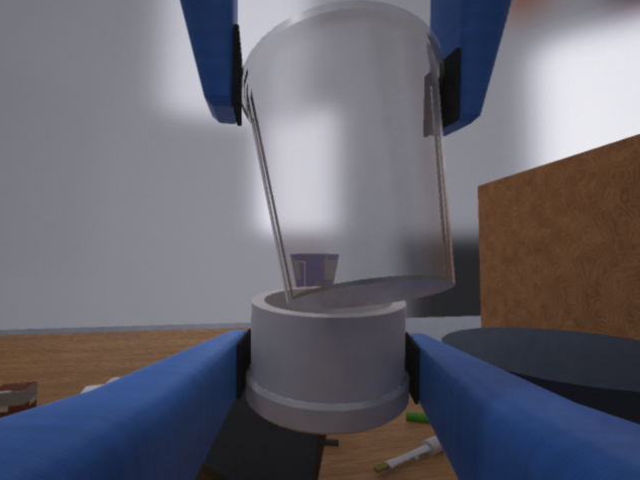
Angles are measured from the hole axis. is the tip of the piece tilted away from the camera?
no
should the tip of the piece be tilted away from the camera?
yes
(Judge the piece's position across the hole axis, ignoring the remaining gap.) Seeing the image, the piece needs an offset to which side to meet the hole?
The left
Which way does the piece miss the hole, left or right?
right
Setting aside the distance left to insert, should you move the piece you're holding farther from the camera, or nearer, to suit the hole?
Farther
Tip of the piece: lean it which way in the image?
Left
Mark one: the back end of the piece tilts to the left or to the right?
left
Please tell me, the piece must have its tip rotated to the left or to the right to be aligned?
To the left.
